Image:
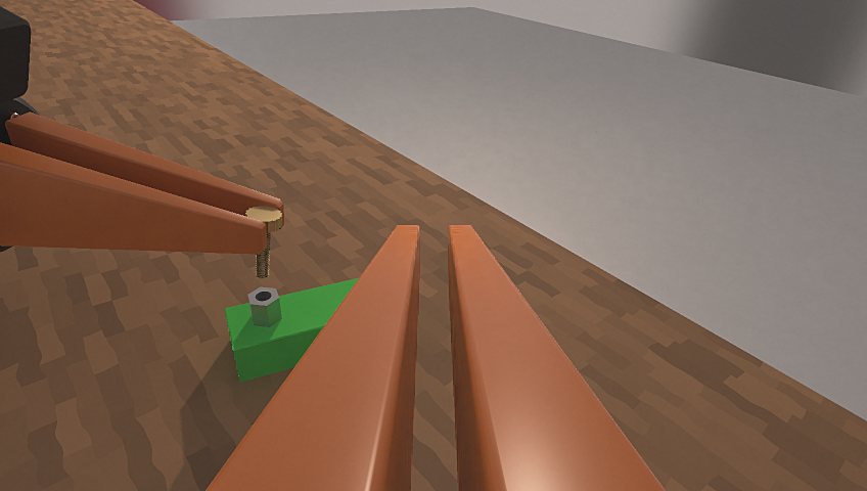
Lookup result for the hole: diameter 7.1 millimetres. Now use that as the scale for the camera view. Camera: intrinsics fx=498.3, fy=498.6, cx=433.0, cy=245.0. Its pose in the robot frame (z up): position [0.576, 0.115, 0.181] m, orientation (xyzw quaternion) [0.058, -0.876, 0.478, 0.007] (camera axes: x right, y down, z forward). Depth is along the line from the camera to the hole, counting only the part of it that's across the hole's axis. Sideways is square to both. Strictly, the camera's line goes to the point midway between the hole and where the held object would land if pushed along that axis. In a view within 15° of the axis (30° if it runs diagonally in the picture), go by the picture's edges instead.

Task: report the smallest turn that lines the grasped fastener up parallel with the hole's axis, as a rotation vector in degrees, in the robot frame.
[-5, 6, 0]
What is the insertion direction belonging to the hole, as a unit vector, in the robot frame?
[0.00, 0.00, -1.00]
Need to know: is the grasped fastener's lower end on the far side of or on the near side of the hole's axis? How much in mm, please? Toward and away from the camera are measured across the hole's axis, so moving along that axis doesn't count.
0.4 mm to the near side
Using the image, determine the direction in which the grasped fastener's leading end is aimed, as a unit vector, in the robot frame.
[0.11, 0.08, -0.99]
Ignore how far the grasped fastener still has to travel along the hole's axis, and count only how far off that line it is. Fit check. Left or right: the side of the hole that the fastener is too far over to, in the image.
Right
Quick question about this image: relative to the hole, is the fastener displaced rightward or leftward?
It's displaced rightward.
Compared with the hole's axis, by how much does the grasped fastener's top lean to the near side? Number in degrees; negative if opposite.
-1
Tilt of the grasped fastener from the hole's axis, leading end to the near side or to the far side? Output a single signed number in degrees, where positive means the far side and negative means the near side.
-1
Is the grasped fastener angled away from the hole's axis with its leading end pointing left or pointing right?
left
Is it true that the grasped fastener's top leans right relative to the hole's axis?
yes
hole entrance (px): [263, 296]
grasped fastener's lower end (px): [262, 275]
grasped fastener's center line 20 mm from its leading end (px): [263, 236]
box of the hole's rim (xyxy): [255, 291, 271, 301]
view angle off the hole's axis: 52°
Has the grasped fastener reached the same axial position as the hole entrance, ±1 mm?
no
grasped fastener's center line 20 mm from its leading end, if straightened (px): [256, 237]
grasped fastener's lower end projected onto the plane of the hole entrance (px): [265, 296]
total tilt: 8°
